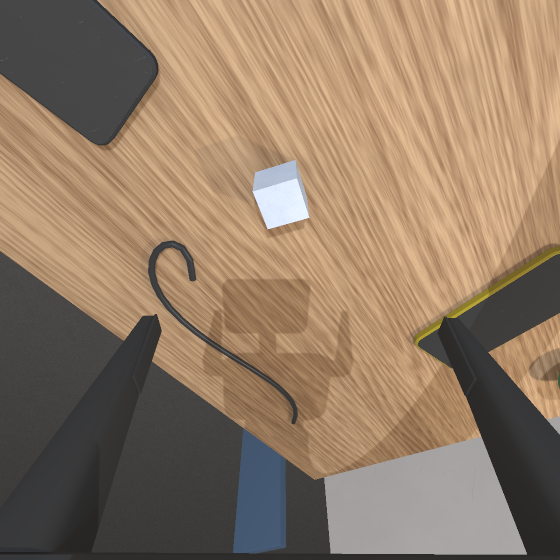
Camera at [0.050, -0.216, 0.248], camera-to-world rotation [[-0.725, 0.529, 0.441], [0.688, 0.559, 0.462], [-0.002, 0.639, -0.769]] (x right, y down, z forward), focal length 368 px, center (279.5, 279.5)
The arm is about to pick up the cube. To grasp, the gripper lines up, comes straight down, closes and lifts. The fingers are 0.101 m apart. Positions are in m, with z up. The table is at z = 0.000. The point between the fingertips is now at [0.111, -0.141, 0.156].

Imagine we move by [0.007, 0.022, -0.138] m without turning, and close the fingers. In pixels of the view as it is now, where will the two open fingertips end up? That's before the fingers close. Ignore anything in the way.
[232, 196] and [380, 198]

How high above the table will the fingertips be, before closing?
0.018 m

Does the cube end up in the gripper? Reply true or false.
true

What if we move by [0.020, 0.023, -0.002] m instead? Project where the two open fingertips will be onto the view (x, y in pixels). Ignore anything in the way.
[179, 370] and [421, 372]

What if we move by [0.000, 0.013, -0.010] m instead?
[192, 320] and [447, 322]

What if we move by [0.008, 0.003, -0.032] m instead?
[172, 281] and [402, 283]

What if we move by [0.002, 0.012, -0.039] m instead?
[200, 277] and [420, 279]

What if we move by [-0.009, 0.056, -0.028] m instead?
[283, 329] and [494, 330]

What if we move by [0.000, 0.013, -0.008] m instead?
[191, 323] and [449, 325]

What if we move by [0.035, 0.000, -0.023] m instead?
[127, 322] and [352, 324]

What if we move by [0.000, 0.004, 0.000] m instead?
[169, 328] and [445, 330]
